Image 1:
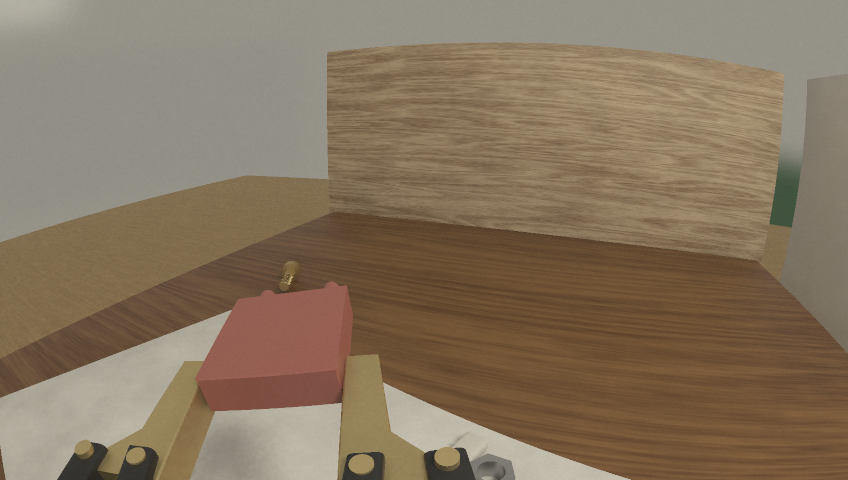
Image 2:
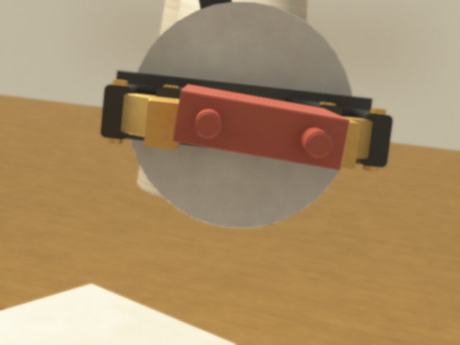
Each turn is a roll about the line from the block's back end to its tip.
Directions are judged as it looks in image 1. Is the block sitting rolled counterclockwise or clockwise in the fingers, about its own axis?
counterclockwise

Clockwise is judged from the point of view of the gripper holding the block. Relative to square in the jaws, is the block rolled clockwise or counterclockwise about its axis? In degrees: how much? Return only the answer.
4° counterclockwise

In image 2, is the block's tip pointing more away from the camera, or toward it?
toward

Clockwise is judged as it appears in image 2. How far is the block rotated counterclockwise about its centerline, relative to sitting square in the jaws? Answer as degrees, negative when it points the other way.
-4
